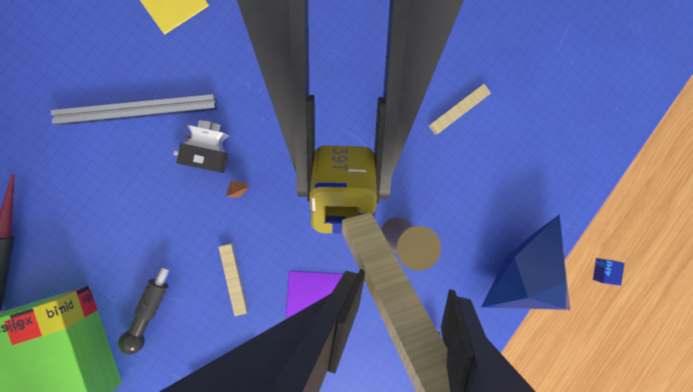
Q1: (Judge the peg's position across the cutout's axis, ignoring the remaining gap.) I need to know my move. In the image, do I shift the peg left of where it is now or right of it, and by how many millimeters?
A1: Left of it, 5 mm
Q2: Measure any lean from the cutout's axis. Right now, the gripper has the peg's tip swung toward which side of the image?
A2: Left
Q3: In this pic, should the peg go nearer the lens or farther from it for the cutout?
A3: Nearer
